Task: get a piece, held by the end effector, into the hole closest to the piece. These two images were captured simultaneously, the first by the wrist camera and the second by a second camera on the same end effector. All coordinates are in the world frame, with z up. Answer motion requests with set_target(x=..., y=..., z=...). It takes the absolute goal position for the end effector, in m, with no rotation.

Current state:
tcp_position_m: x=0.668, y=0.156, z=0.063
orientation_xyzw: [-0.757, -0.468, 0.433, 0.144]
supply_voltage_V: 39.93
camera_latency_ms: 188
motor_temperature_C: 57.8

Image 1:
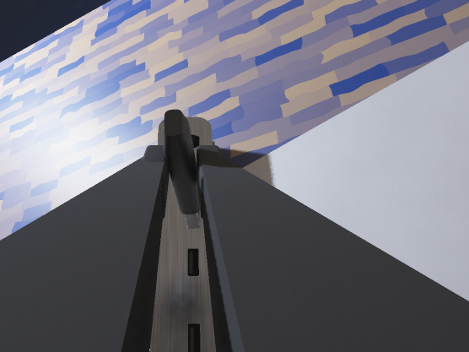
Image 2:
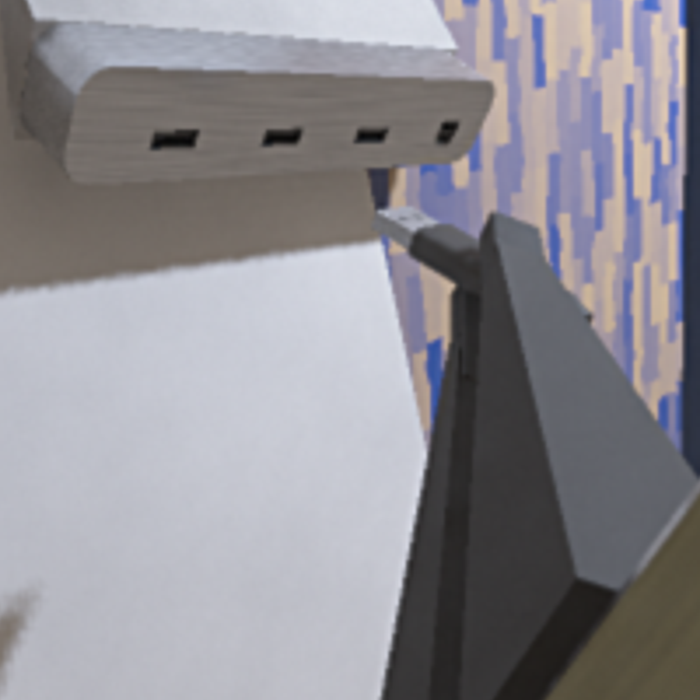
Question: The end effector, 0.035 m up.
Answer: set_target(x=0.668, y=0.156, z=0.098)
